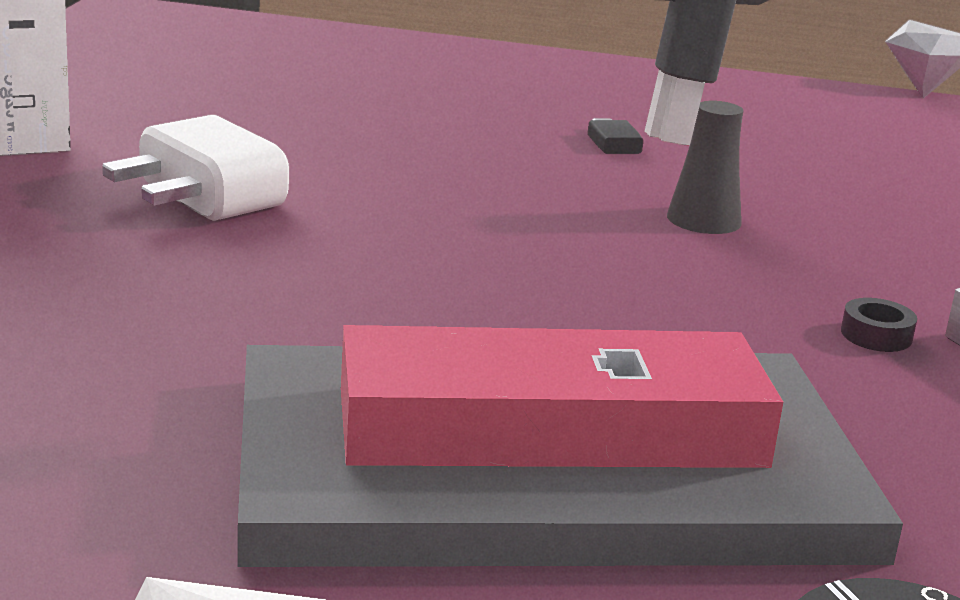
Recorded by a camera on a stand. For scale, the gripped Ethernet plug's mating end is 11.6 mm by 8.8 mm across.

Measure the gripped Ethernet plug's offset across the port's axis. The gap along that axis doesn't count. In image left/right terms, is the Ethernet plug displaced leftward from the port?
No

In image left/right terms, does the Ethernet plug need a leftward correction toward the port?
Yes

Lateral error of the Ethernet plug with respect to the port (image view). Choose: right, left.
Right

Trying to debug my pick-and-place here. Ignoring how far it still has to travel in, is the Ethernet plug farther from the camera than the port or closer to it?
Farther

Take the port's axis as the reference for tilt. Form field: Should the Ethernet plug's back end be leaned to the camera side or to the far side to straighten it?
The back end should be leaned 9° to the camera side.

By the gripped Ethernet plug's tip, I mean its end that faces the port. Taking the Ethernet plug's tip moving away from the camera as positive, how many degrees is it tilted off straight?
-9°

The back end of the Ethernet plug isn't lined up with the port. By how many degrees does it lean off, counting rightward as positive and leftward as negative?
+6°

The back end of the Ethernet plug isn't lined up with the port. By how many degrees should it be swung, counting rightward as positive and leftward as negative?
-6°

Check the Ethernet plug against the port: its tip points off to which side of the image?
Left
